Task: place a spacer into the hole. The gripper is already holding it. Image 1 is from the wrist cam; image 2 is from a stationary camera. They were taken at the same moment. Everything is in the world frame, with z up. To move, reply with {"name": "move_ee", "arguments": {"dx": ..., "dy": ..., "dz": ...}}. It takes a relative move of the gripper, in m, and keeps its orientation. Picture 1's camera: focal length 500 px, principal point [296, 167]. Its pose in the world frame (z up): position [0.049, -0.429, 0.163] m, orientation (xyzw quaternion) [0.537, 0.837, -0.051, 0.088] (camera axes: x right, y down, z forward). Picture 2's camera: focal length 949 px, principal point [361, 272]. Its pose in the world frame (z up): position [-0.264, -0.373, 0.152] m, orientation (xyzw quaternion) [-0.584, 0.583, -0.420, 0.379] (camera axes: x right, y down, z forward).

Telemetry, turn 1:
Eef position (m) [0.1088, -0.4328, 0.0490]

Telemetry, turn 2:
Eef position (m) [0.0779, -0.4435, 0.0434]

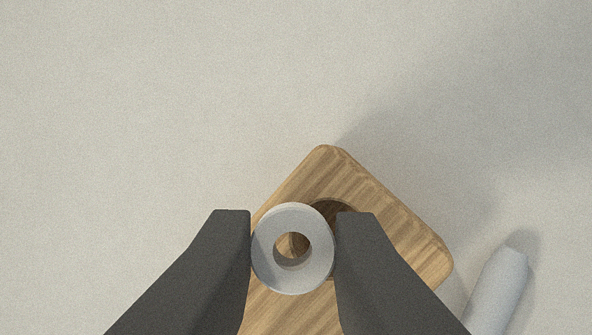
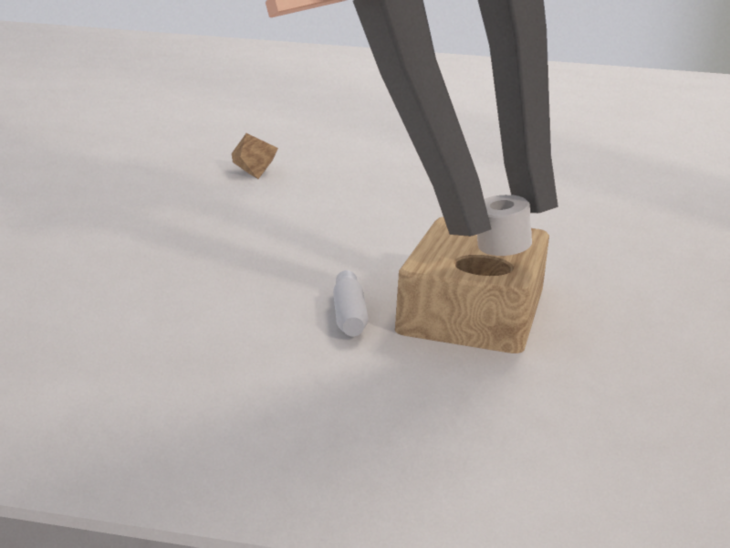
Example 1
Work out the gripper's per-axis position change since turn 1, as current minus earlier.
[-0.0309, -0.0107, -0.0056]
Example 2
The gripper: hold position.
{"name": "move_ee", "arguments": {"dx": 0.0000, "dy": 0.0000, "dz": 0.0000}}
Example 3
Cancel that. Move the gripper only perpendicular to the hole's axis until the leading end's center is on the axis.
{"name": "move_ee", "arguments": {"dx": -0.0032, "dy": 0.0081, "dz": 0.0000}}
